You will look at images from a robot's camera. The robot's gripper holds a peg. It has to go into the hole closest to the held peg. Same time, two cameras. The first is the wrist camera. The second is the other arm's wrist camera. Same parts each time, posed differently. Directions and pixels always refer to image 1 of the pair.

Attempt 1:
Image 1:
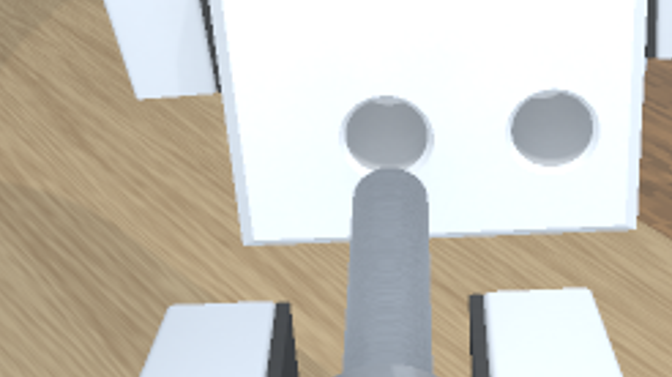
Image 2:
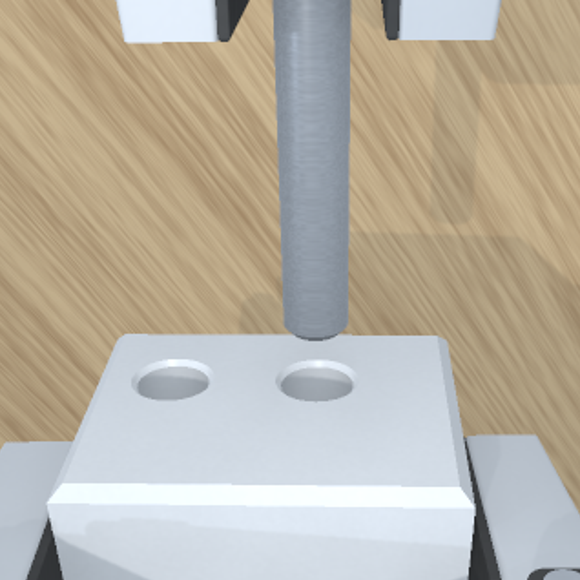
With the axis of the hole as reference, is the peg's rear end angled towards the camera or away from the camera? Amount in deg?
0.0 degrees
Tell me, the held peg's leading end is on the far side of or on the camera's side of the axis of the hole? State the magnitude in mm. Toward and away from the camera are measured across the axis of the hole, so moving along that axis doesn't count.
4.3 mm to the far side
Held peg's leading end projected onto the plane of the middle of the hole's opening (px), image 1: (390, 175)

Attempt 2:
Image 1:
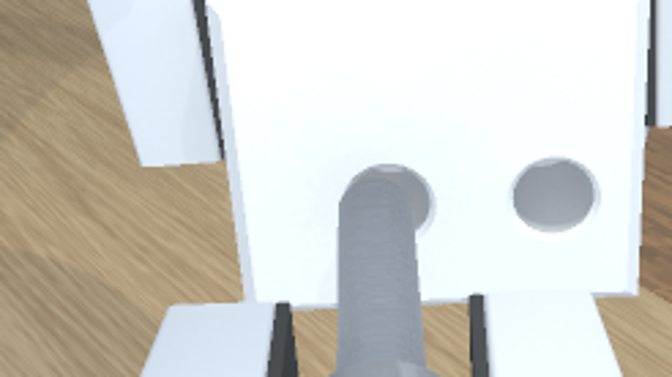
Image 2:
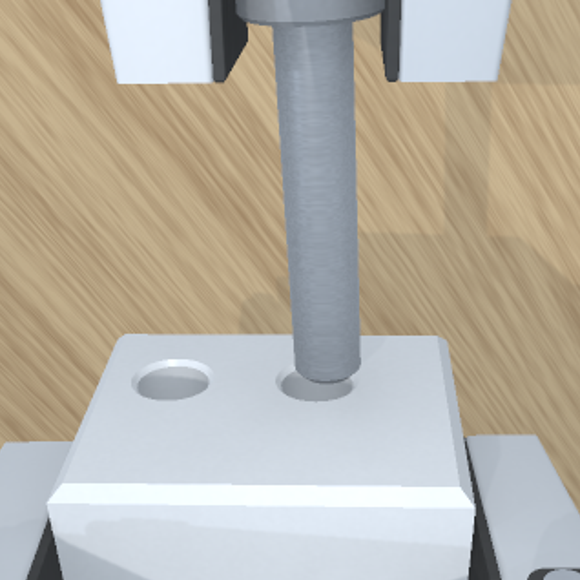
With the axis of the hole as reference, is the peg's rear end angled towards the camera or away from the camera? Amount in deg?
0.3 degrees away
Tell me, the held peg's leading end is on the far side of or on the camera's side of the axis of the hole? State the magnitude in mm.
0.7 mm to the camera's side
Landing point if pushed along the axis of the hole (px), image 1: (375, 200)

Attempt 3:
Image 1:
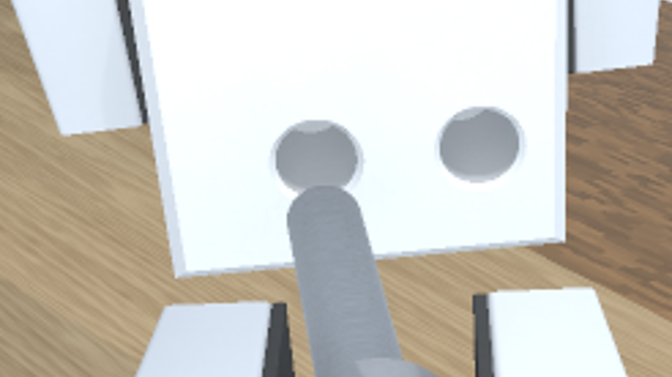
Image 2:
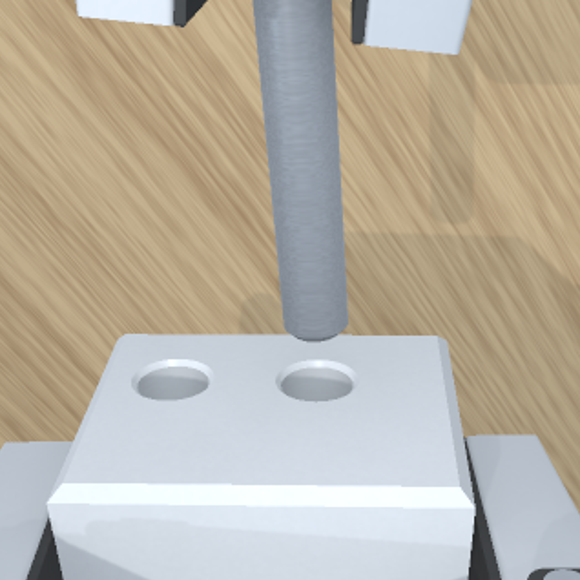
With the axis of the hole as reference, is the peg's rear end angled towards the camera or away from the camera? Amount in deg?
0.8 degrees towards
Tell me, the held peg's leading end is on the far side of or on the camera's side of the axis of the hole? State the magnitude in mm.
3.8 mm to the far side
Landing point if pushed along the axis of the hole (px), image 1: (321, 194)
